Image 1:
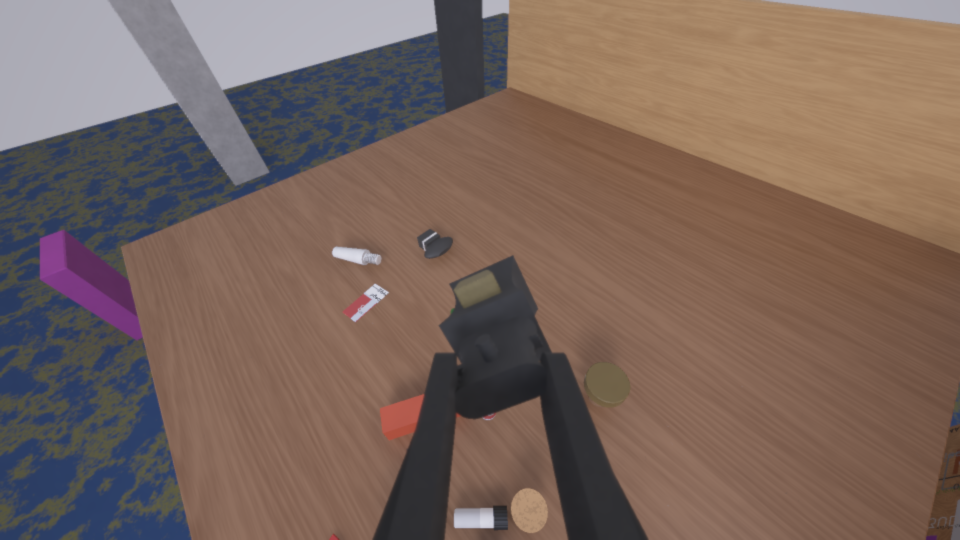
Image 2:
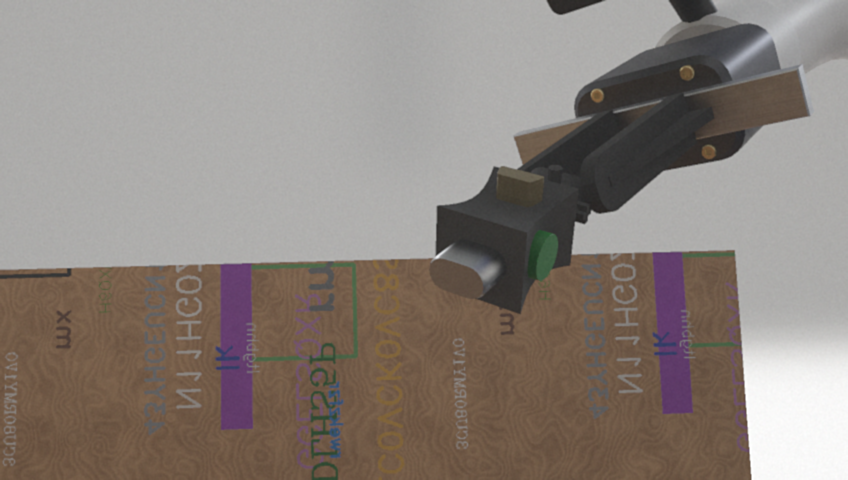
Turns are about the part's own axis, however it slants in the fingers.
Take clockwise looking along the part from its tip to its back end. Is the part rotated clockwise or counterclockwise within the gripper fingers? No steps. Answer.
clockwise
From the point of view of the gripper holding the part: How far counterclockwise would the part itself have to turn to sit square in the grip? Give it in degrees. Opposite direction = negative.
-25
